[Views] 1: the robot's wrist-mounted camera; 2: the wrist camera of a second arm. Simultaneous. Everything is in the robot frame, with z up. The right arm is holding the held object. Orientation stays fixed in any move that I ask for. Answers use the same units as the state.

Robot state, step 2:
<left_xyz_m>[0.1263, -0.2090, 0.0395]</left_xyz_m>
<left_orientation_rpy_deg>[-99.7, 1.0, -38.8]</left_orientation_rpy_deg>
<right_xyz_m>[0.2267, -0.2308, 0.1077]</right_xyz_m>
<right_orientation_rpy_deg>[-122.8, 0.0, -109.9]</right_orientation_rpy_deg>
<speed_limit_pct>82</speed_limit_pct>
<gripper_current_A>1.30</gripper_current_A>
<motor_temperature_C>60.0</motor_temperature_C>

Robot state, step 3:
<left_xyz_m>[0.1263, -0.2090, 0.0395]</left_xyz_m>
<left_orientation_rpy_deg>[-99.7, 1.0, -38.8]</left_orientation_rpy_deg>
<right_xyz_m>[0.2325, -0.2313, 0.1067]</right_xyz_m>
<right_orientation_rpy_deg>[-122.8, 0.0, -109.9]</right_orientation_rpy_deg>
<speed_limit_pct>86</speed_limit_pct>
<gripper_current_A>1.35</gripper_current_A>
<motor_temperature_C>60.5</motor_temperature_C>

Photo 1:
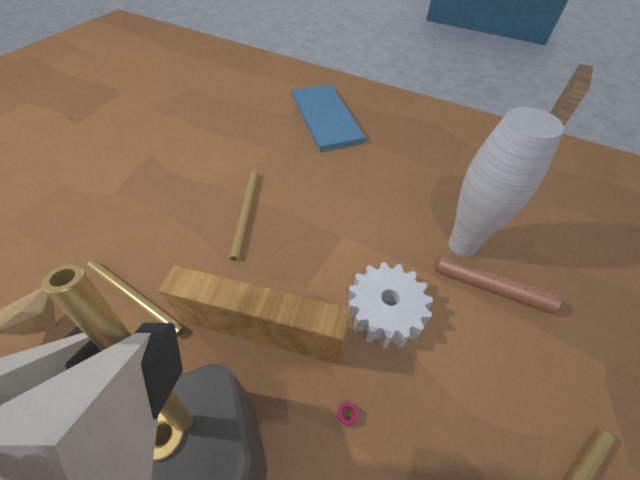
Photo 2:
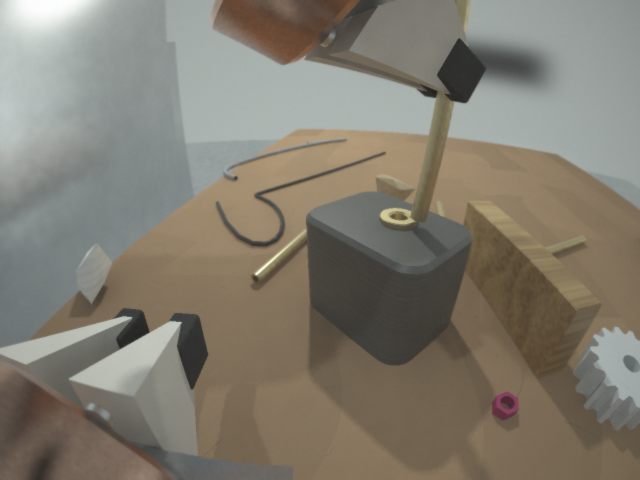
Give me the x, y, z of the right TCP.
[0.2325, -0.2313, 0.1067]
